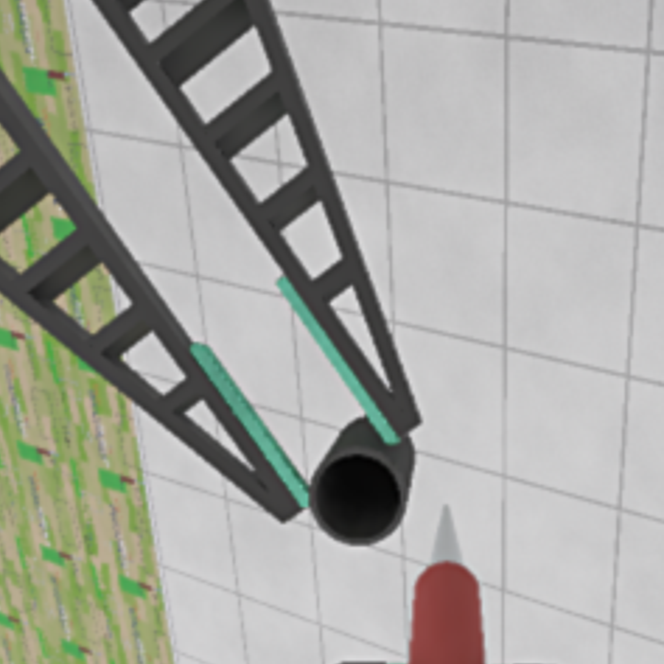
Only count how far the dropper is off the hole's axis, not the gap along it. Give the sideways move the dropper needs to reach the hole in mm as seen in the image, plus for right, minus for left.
-14.0 mm

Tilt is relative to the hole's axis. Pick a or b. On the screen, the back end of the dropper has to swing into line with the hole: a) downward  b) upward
b

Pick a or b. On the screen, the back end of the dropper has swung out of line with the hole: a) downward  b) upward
a

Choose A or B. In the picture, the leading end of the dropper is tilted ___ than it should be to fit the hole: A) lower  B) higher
B
